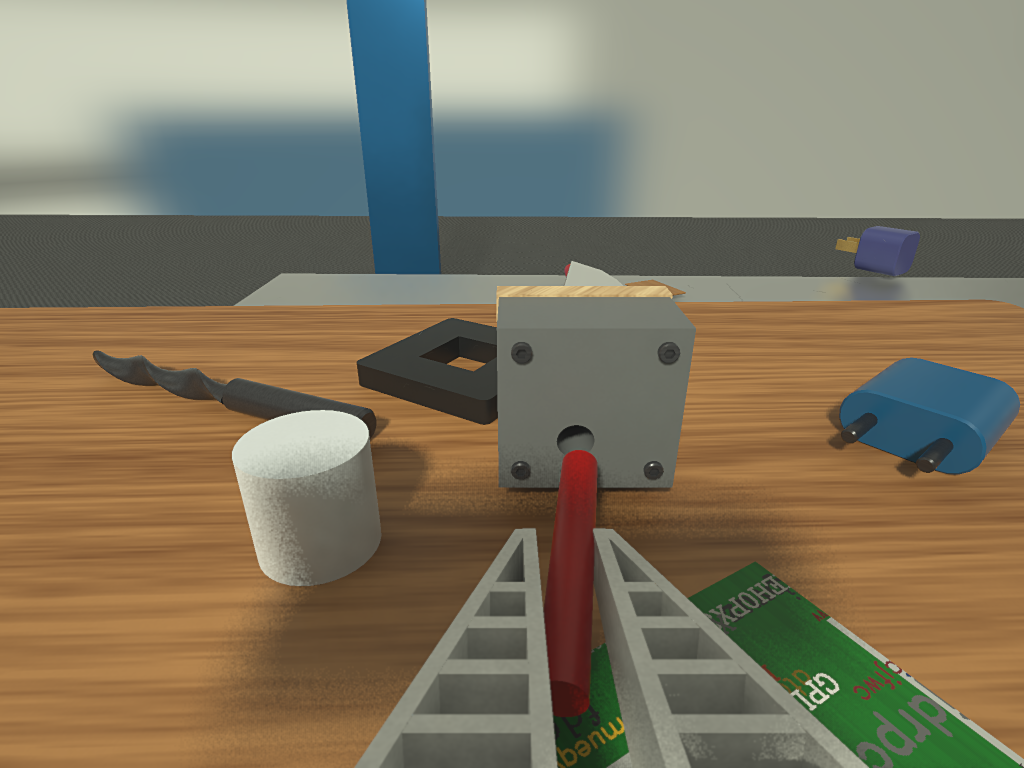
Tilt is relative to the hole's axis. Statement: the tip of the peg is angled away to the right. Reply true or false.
true

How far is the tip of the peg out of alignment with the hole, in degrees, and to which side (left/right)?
8.9 degrees, right

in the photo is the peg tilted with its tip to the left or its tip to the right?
right
